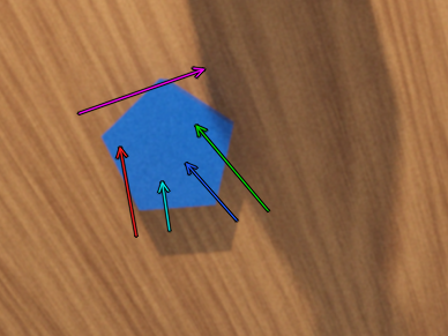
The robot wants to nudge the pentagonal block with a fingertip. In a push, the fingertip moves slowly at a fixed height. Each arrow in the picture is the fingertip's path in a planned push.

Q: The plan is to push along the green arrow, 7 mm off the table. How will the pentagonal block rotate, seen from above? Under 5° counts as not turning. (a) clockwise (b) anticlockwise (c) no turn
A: b
